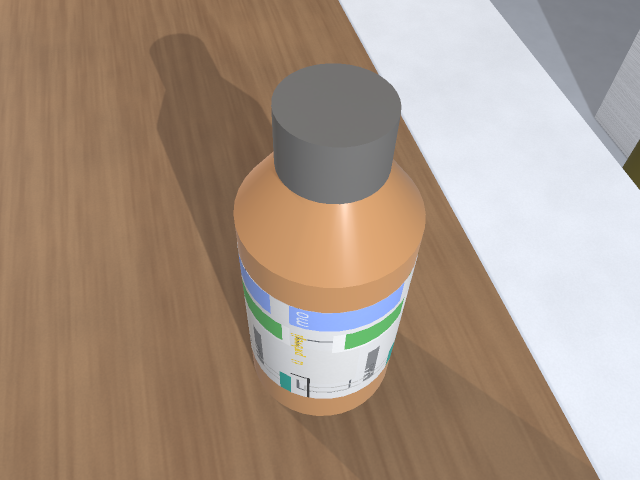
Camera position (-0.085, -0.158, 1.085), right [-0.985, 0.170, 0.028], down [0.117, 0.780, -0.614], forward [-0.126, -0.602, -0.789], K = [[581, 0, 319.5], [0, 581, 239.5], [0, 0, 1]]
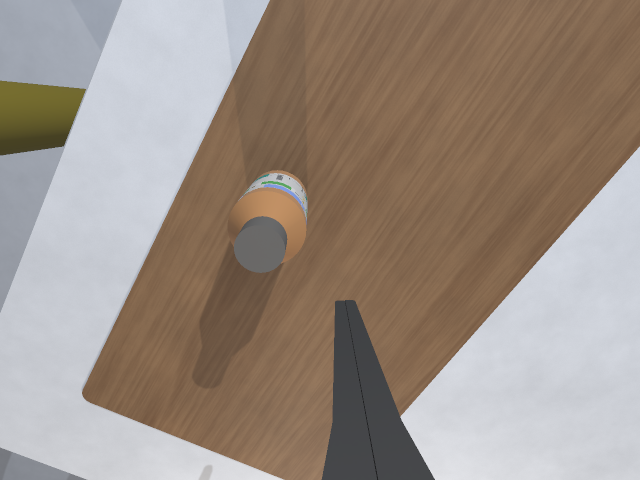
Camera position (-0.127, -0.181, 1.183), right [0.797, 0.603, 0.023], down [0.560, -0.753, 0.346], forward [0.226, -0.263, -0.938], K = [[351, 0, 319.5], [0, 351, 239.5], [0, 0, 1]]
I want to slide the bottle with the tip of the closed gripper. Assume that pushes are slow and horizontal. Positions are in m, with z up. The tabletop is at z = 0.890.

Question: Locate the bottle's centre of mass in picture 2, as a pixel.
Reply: (272, 215)
